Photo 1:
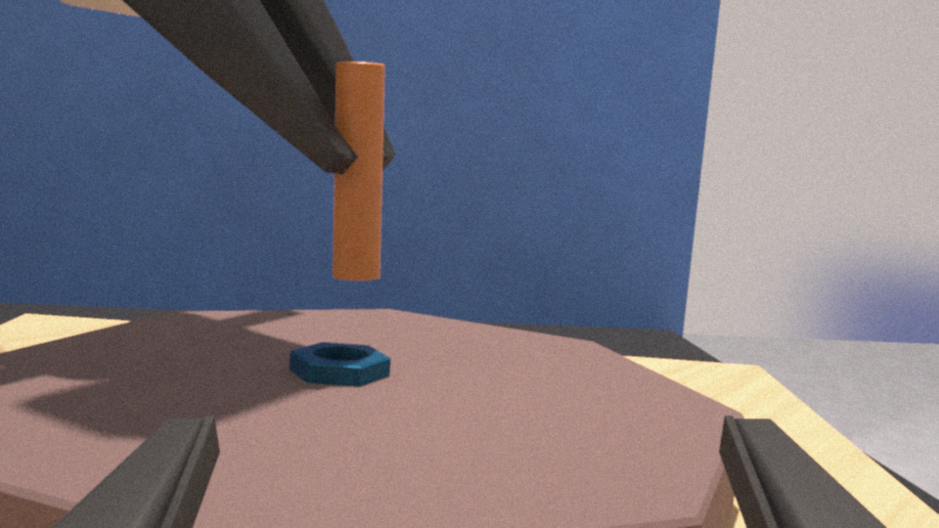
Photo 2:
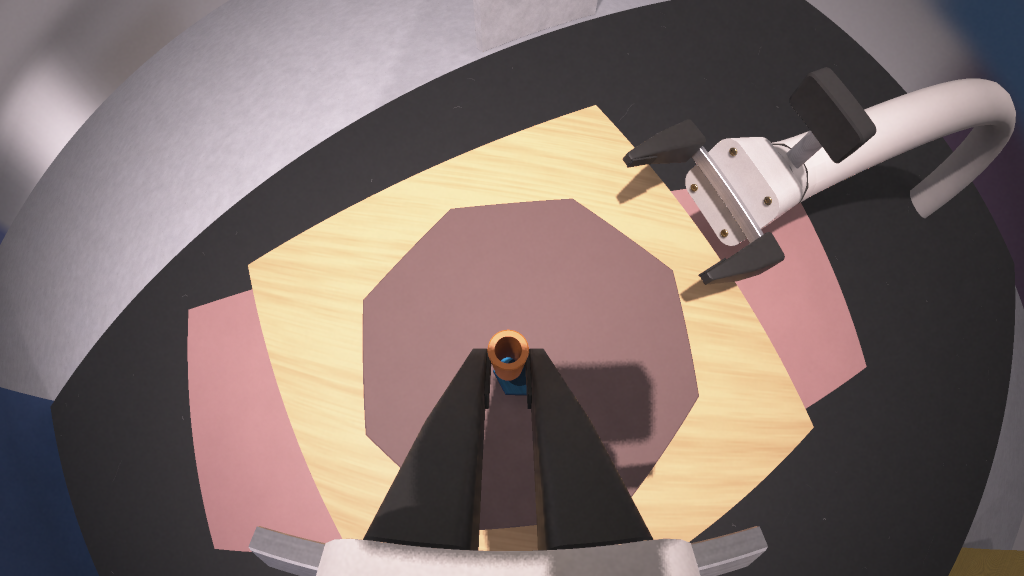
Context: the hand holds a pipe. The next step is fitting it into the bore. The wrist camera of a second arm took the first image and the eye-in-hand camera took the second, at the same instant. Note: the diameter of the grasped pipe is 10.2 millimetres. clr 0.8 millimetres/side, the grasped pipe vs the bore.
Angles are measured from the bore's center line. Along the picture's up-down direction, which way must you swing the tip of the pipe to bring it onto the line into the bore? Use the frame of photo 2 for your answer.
Downward
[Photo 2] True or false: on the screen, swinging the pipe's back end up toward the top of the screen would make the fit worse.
False
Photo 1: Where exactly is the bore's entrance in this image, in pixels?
(340, 353)
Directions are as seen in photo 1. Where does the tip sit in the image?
(356, 276)
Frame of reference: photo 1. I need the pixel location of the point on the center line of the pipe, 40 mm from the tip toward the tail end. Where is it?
(360, 88)
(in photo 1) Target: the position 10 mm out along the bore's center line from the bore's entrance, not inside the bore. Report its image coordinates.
(343, 307)
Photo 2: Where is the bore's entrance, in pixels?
(519, 371)
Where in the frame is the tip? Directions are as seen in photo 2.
(508, 366)
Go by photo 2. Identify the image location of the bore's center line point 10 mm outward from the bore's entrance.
(520, 368)
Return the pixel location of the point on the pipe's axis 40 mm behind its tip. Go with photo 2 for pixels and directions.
(508, 352)
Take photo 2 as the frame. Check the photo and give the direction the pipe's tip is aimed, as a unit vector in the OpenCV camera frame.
[0.00, 0.30, 0.95]
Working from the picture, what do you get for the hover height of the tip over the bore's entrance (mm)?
16.1 mm
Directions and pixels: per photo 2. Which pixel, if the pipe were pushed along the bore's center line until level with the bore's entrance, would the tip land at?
(508, 372)
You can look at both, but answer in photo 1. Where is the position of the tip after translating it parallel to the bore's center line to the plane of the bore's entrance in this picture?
(352, 349)
